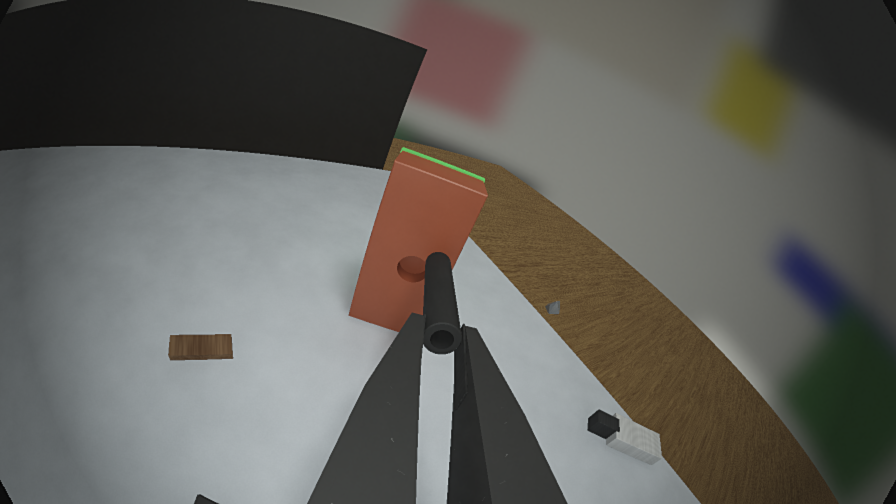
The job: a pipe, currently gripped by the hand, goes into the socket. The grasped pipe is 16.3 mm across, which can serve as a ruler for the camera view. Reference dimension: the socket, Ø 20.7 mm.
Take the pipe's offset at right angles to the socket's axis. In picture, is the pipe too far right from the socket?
Yes
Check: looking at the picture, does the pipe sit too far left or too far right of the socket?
Too far right
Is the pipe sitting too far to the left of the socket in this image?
No
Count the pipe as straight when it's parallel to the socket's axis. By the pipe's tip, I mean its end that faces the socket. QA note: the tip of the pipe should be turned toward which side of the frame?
Right
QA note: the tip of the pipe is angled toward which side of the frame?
Left
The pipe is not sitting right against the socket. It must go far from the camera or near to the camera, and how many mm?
Far from the camera, by 8.9 mm.
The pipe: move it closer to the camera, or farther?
Farther
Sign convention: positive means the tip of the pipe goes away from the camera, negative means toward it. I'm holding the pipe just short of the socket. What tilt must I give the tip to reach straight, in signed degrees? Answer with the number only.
-10
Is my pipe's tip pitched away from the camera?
Yes.
